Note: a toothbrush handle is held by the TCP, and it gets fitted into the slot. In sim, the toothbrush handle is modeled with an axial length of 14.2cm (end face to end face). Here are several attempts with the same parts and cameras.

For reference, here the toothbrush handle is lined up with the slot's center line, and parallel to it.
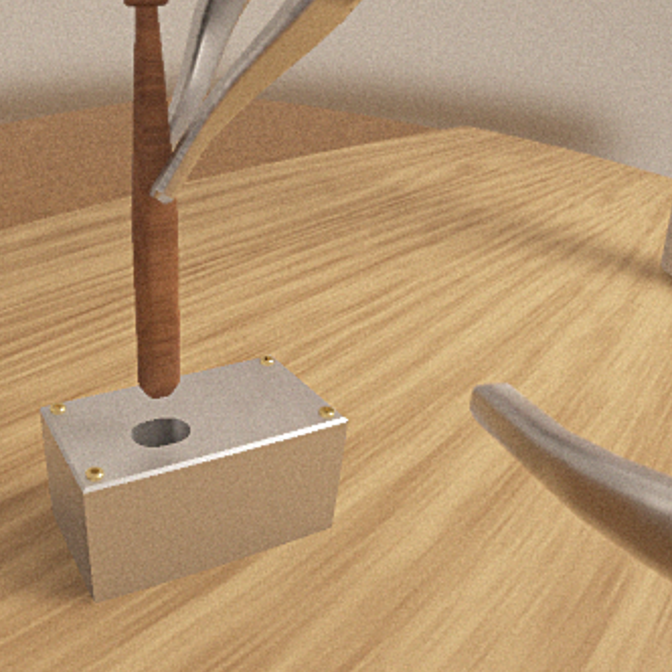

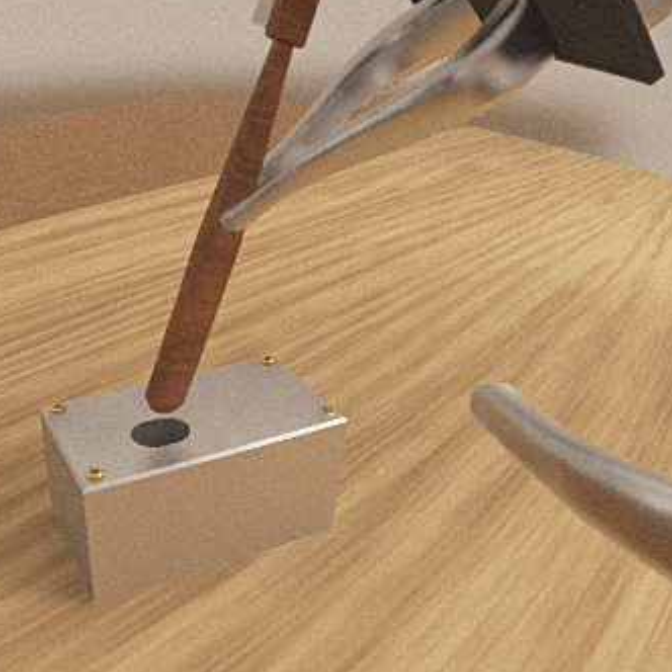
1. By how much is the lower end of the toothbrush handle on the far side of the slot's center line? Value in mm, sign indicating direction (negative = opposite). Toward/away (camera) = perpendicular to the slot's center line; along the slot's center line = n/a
-1.5
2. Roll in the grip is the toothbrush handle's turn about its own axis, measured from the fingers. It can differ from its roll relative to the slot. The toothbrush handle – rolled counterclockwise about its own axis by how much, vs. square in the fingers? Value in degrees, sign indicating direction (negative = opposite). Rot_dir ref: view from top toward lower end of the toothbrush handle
22
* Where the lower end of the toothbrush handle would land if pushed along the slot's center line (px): (161, 434)

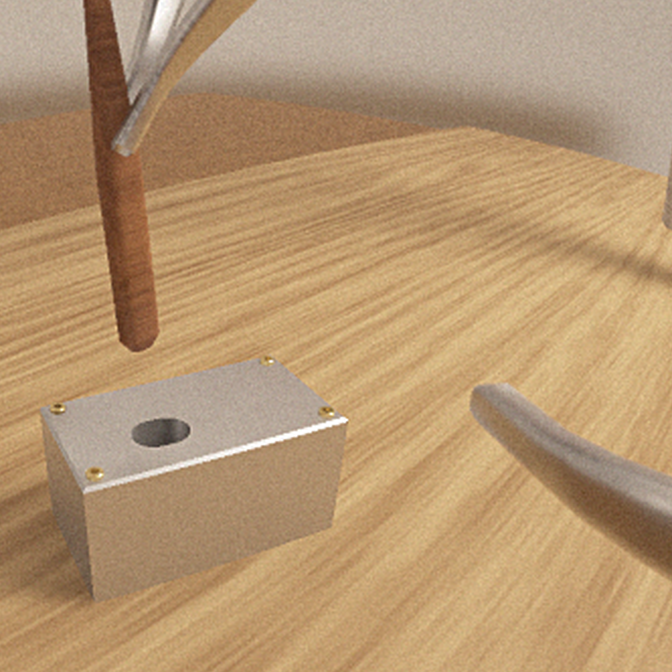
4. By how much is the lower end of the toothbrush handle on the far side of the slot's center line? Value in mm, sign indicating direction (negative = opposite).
6.9
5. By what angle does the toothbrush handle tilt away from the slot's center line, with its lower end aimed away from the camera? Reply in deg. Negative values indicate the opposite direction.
4
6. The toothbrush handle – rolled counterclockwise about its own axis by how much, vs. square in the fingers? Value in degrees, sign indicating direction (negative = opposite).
11
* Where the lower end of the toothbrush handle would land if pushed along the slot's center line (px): (143, 421)

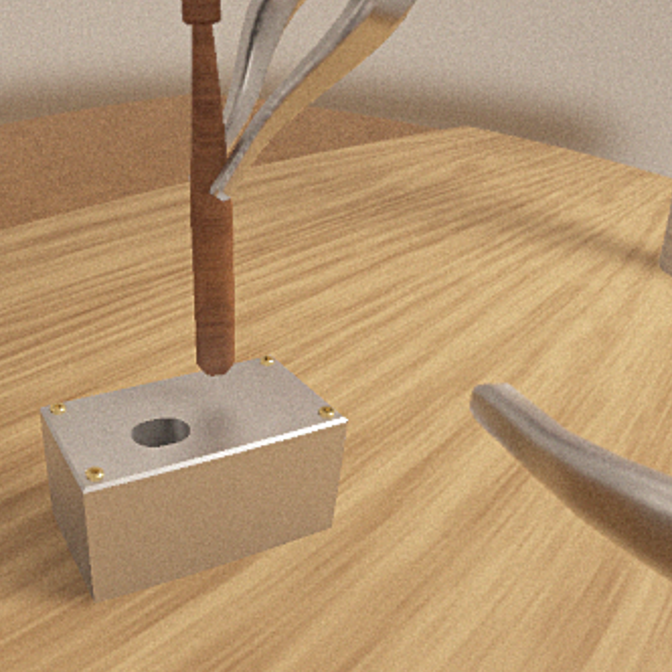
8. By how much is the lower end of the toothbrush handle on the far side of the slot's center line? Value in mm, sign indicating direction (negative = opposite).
23.8
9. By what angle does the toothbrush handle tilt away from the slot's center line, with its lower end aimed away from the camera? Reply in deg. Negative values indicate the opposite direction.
1
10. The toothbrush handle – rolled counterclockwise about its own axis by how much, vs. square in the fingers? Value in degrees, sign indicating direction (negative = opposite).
-19
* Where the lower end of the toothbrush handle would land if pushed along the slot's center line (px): (215, 394)

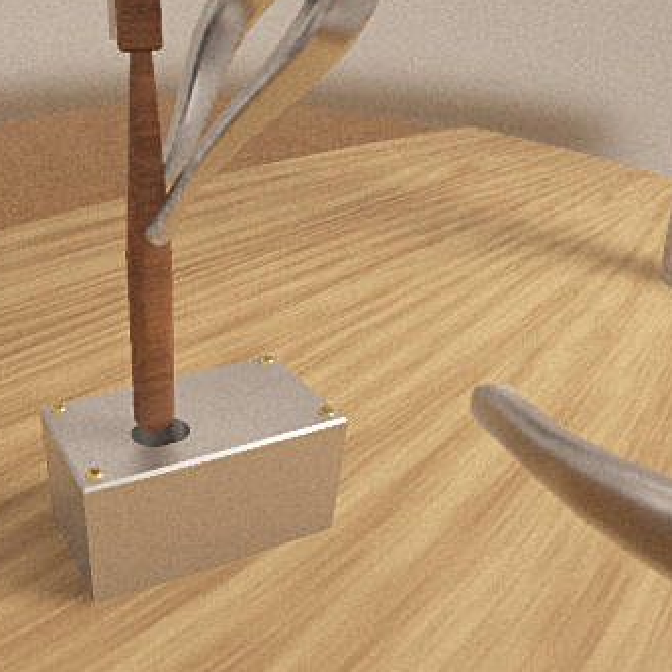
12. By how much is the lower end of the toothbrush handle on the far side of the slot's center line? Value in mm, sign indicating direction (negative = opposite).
-0.8
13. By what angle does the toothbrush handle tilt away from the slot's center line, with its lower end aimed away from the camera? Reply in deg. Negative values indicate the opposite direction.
0
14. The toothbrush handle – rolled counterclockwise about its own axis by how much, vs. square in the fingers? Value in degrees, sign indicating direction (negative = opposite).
0
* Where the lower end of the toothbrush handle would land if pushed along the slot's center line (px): (154, 433)

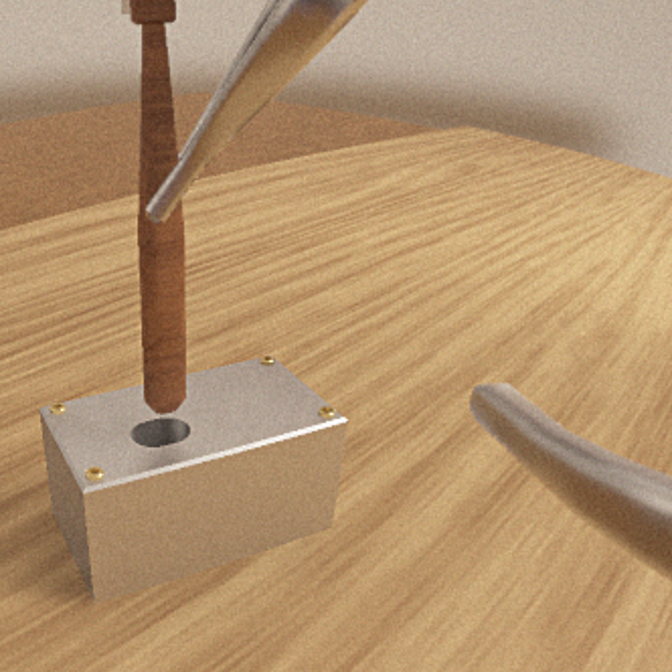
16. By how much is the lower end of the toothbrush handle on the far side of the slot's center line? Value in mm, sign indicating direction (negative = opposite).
-1.8
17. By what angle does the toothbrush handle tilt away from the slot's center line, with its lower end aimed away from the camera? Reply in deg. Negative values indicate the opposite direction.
0
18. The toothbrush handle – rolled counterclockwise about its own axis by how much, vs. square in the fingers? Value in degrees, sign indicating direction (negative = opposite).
28
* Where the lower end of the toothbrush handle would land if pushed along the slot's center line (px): (165, 434)

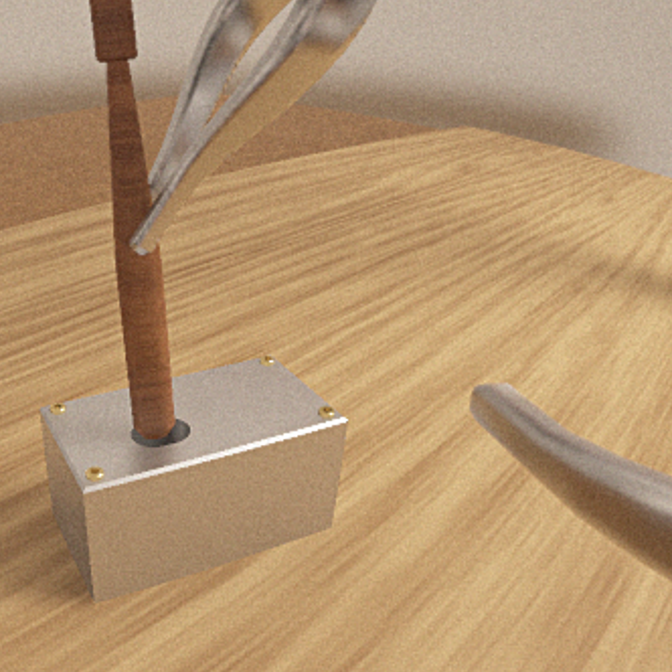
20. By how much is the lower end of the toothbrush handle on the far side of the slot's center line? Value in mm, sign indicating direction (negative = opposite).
-1.9
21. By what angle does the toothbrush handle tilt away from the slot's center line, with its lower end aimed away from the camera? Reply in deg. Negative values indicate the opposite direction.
-2
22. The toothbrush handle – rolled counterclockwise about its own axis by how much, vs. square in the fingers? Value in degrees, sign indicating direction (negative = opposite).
-11
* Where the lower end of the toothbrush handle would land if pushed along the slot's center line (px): (155, 435)

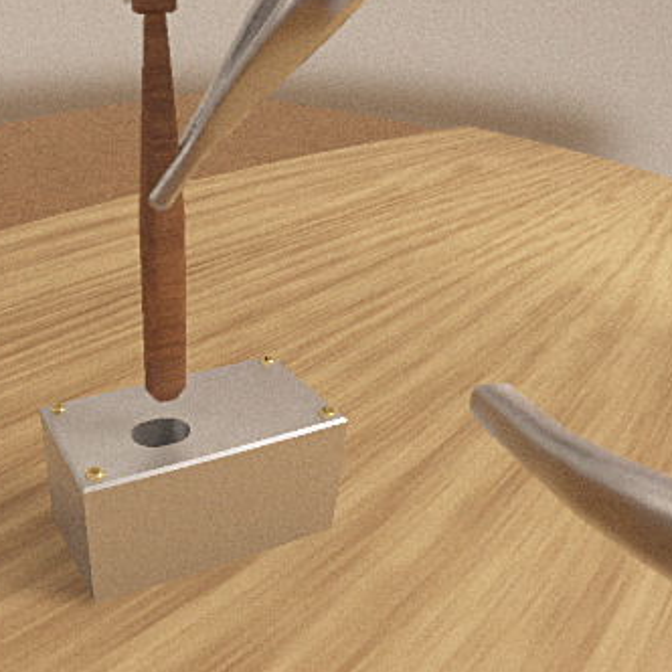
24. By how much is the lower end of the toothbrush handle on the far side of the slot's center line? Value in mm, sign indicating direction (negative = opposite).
1.0
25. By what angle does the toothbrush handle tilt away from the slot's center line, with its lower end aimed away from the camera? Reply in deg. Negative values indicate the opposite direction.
0
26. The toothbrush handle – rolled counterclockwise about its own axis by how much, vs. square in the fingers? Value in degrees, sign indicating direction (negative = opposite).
24
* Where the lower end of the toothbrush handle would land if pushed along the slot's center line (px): (166, 430)
